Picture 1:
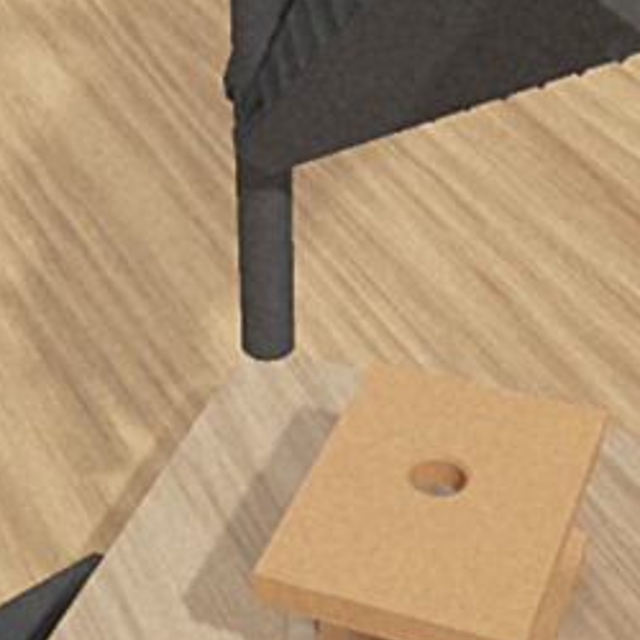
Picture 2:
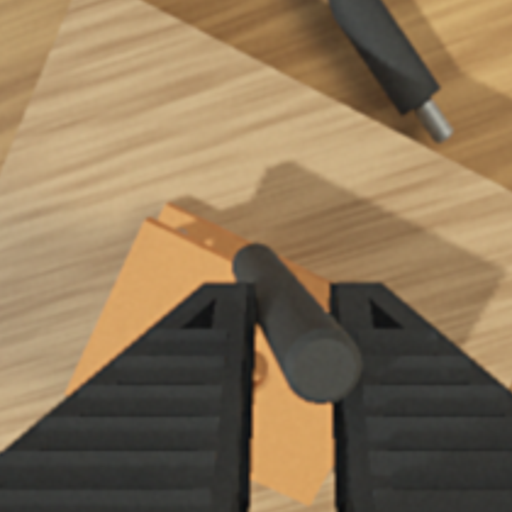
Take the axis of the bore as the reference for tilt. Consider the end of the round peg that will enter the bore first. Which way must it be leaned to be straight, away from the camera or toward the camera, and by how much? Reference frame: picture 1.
Away from the camera, 9°

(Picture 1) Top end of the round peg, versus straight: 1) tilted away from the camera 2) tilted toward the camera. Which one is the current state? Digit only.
1

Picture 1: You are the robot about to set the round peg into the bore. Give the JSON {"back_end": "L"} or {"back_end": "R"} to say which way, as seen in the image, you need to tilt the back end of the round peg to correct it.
{"back_end": "R"}

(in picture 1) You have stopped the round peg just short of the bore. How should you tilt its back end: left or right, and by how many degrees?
Right, 2°

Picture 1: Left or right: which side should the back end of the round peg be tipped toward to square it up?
Right

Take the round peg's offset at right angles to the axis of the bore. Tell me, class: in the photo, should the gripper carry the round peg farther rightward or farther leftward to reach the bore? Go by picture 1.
It should carry it farther rightward.

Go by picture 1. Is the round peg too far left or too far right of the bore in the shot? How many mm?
Left, 25 mm

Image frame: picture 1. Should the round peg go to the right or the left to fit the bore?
It should go to the right.
